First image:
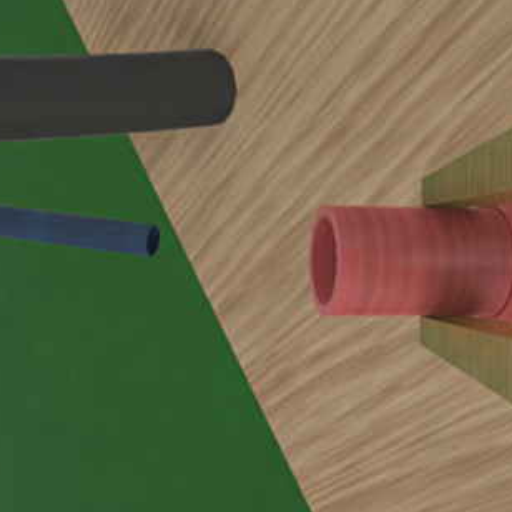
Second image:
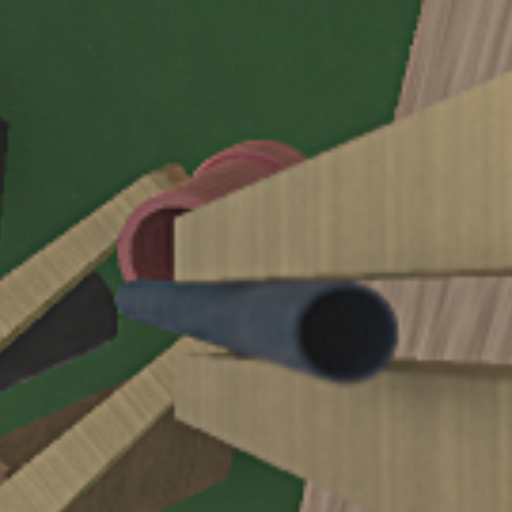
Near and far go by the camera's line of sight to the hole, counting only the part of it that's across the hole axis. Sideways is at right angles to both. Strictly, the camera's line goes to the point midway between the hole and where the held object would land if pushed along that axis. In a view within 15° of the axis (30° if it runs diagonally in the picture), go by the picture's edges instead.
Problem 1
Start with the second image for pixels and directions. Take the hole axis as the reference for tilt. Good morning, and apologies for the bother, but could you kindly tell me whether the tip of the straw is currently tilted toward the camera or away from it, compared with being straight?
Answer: Away

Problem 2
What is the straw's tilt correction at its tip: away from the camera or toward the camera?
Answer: The tip needs 29° toward the camera.

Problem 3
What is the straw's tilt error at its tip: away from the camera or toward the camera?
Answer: The tip is off by 29° away from the camera.

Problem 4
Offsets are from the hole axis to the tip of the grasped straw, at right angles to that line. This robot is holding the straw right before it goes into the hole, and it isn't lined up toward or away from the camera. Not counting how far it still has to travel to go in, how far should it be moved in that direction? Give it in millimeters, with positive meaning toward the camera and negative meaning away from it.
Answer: -4.7 mm

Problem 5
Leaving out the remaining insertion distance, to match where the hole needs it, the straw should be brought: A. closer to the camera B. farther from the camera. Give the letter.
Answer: B
